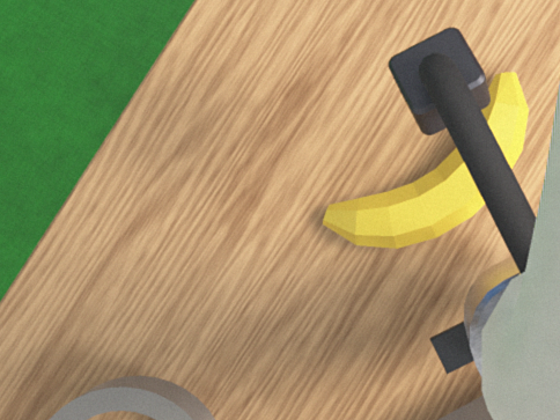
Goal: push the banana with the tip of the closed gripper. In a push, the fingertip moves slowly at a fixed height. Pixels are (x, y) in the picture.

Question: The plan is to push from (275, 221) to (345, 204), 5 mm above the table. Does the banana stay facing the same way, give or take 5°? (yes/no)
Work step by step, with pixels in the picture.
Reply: In the picture, it goes mostly right.
The center of mass is at (445, 180).
The push's line passes through the center of mass.
Pushing right, through the center of mass, slides it with almost no turn.
Answer: yes
